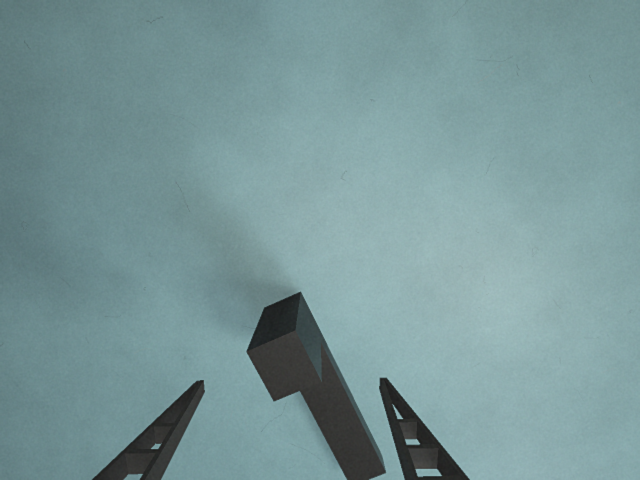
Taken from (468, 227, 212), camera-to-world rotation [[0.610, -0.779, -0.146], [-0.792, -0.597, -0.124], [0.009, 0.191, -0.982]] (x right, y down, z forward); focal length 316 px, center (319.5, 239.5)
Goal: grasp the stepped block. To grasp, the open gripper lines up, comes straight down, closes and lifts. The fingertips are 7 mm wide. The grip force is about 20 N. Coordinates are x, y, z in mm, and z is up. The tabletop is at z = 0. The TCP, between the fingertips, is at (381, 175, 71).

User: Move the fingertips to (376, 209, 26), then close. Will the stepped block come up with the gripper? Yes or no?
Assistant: No

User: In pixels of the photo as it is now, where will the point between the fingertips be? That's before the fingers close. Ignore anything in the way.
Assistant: (249, 315)

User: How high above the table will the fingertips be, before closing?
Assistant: 26 mm

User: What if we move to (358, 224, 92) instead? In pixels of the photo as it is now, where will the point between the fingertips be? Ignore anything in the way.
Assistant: (162, 392)

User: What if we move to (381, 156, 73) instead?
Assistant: (323, 408)
